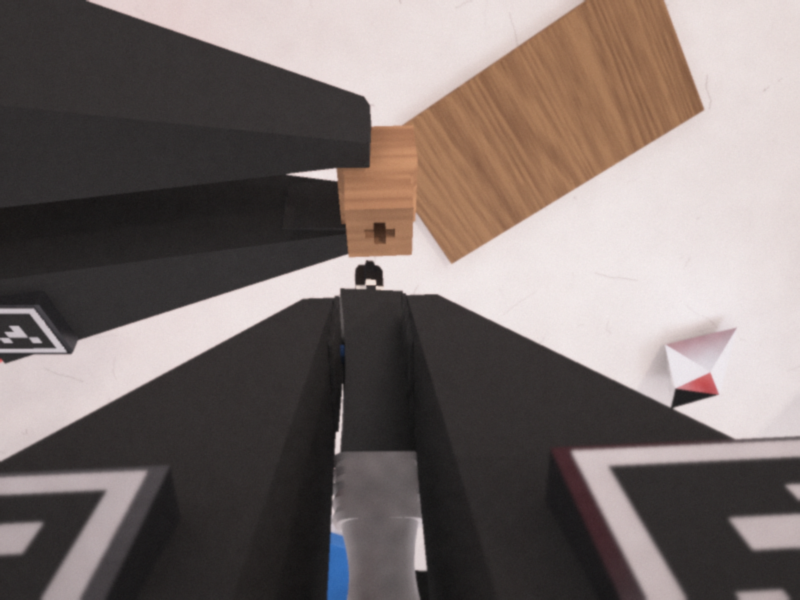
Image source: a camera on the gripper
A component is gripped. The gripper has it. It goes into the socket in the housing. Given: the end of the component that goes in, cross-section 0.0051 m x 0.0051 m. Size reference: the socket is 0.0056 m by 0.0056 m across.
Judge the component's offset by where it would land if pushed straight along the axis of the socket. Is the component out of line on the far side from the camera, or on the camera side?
On the far side from the camera, 4.8 mm.
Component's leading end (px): [368, 267]
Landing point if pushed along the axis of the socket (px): [367, 252]
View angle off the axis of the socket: 44.5 degrees
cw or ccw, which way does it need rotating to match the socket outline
ccw
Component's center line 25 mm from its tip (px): [373, 382]
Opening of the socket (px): [379, 233]
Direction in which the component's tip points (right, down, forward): [-0.07, -0.78, 0.63]
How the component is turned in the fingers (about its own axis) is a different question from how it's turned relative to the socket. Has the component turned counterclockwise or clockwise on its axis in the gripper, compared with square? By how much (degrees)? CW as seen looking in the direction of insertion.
7.6 degrees clockwise
